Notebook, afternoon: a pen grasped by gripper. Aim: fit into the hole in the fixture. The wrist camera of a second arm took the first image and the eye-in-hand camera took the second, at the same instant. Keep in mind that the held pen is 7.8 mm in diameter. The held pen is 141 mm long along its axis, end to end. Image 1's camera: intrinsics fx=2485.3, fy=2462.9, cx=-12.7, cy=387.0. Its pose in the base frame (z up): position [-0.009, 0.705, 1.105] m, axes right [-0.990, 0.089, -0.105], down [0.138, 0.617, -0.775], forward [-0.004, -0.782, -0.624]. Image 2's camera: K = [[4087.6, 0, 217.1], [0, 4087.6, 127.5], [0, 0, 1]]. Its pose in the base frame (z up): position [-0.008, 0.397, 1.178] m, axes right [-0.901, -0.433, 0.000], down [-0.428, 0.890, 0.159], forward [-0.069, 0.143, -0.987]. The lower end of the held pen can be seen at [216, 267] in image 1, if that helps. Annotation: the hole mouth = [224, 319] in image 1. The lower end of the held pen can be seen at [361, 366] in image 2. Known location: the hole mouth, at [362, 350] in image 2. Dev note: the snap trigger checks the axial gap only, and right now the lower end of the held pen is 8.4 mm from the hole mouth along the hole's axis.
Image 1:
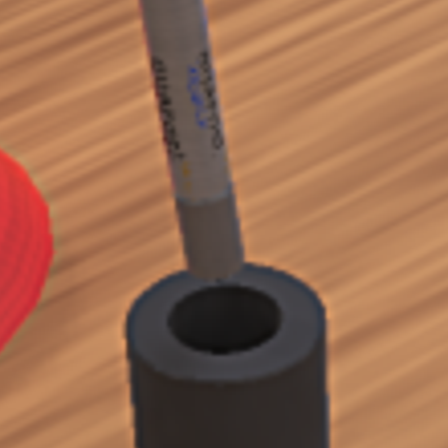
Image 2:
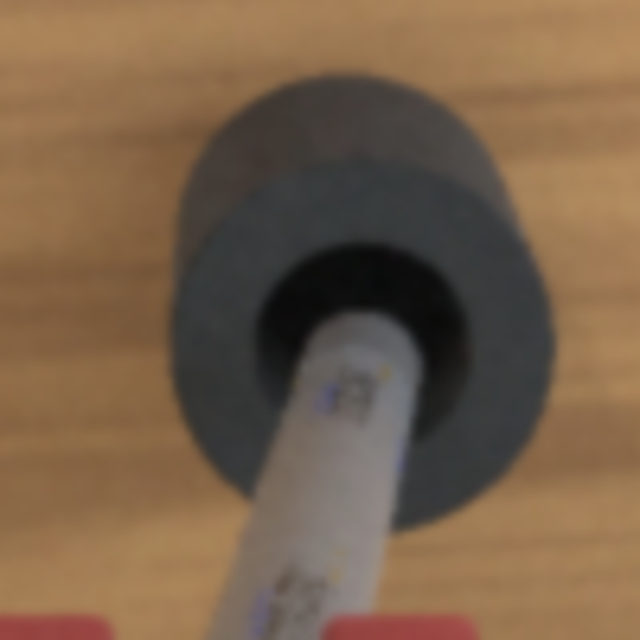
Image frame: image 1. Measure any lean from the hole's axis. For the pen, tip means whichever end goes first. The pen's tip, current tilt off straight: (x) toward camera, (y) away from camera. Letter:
y
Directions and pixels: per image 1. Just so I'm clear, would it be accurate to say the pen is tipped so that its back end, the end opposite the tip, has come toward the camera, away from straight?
Yes
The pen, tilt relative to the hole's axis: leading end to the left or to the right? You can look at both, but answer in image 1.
Right
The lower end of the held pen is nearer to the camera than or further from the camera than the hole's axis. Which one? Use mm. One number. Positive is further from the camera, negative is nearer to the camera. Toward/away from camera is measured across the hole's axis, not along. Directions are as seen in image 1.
0.4
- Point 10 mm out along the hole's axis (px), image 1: [221, 258]
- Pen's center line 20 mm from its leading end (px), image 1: [195, 143]
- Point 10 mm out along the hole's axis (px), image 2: [367, 382]
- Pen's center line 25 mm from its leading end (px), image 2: [339, 446]
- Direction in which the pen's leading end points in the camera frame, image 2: [0.09, -0.14, 0.99]
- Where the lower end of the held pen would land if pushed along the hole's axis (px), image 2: [357, 340]
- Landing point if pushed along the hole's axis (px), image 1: [219, 317]
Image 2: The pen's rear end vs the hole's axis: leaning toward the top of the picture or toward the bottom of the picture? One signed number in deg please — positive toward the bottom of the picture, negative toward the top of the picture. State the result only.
-1
